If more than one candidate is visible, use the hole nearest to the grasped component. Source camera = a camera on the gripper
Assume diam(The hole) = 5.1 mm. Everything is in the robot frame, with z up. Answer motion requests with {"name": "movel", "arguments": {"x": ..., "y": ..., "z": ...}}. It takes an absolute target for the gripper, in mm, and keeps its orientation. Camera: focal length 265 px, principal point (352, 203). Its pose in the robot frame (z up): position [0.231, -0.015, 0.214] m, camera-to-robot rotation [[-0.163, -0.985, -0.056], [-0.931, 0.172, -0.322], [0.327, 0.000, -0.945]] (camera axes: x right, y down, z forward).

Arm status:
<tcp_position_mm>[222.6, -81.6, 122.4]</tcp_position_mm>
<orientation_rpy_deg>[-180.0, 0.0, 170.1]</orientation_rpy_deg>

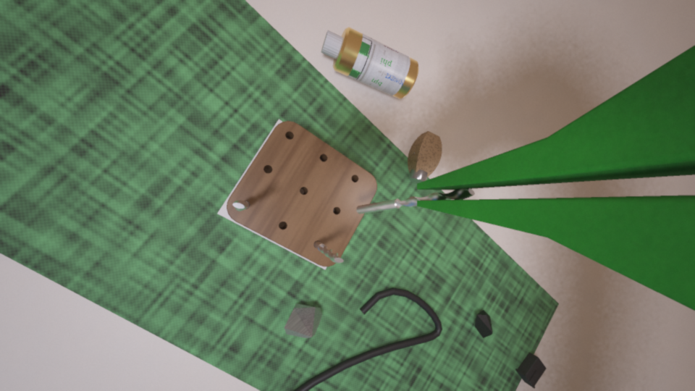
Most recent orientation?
[-180.0, 0.0, 170.1]

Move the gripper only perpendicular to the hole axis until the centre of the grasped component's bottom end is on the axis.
{"name": "movel", "arguments": {"x": 222.4, "y": -76.0, "z": 122.4}}
